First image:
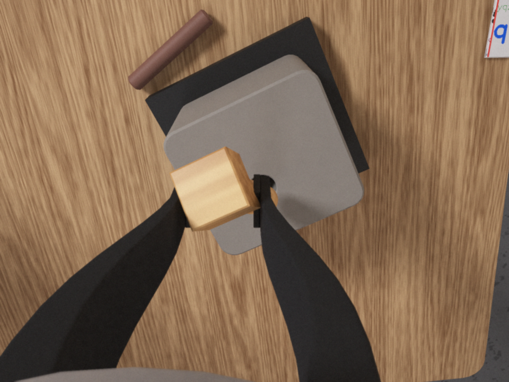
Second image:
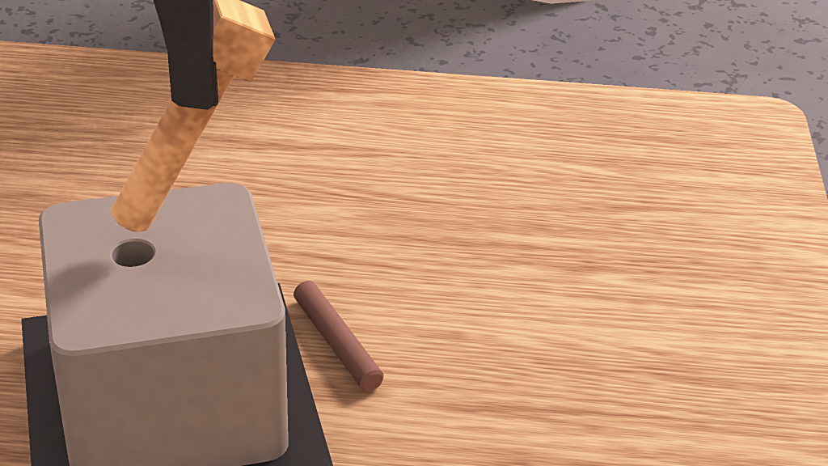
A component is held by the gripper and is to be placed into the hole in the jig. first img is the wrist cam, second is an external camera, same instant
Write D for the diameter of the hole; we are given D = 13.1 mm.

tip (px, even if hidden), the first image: (264, 199)
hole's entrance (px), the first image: (262, 188)
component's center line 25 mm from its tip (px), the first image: (251, 197)
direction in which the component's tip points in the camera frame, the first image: [0.22, 0.06, 0.97]
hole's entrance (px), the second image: (132, 252)
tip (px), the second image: (128, 220)
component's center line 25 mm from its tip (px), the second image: (164, 157)
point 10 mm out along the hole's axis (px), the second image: (129, 227)
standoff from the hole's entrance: 1.26 cm
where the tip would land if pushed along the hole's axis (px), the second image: (132, 252)
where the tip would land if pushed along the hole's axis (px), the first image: (262, 188)
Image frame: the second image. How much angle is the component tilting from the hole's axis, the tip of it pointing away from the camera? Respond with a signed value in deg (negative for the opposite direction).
-3
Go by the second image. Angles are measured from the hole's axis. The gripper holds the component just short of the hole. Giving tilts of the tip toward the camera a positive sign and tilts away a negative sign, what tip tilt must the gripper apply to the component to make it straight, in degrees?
-3°
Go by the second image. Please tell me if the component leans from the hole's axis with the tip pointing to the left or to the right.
left
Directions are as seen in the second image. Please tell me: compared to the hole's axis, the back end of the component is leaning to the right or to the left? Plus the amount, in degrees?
30° right
